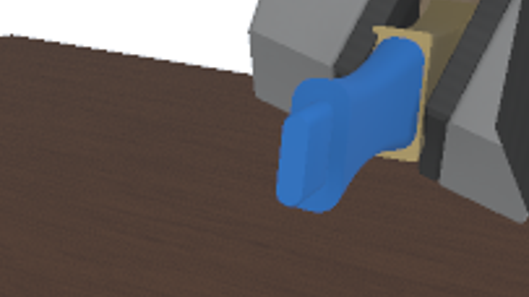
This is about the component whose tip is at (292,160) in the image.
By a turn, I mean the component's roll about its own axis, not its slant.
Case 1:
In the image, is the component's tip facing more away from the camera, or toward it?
toward

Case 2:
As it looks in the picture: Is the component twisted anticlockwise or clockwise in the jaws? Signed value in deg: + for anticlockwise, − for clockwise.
+16
